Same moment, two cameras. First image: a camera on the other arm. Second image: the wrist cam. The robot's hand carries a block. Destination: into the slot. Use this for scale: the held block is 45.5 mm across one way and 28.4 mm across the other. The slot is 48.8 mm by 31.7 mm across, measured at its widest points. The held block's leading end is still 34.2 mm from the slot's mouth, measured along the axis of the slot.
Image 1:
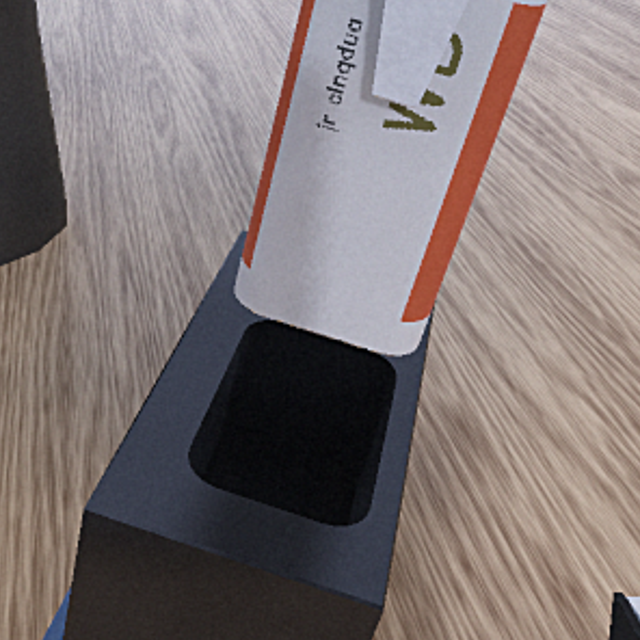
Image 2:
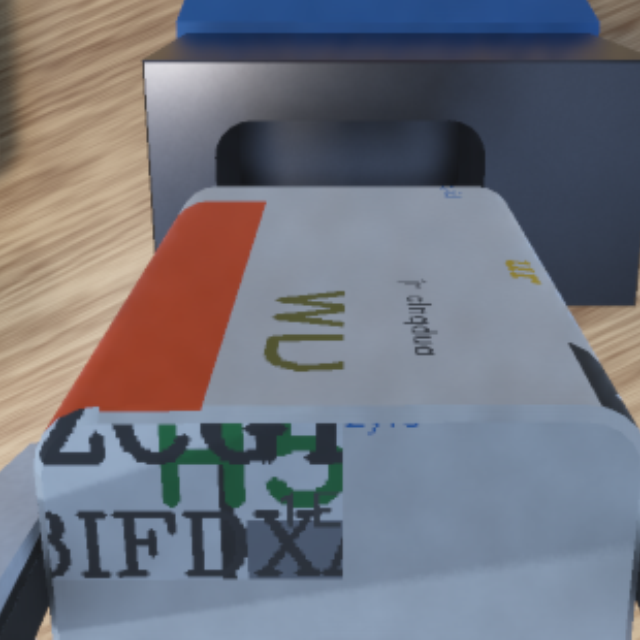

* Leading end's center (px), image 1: [345, 259]
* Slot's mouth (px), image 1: [301, 410]
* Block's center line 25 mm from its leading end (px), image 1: [387, 122]
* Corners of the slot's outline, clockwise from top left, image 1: [253, 312], [401, 360], [364, 537], [176, 474]
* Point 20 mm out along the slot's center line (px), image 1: [328, 324]
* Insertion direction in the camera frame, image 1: [-0.23, 0.83, 0.51]
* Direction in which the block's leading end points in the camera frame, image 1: [-0.23, 0.83, 0.52]
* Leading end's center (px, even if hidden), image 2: [346, 280]
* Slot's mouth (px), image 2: [350, 204]
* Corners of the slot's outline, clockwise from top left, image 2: [213, 120], [487, 120], [479, 284], [220, 285]
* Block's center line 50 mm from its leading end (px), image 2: [343, 539]
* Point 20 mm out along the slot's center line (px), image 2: [351, 245]
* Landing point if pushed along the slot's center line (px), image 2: [345, 202]
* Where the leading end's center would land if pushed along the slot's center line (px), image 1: [298, 413]

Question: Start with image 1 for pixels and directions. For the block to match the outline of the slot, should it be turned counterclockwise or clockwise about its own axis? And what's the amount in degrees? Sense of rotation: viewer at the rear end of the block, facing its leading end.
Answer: 0.0°

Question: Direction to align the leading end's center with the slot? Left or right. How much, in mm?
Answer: Right, 0.4 mm

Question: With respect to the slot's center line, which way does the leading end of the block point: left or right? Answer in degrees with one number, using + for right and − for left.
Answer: 0.0

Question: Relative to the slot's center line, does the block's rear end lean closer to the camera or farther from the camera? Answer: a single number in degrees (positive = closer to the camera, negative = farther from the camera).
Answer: 0.5

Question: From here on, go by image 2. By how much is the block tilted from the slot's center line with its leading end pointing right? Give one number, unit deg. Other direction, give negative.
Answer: 0.5
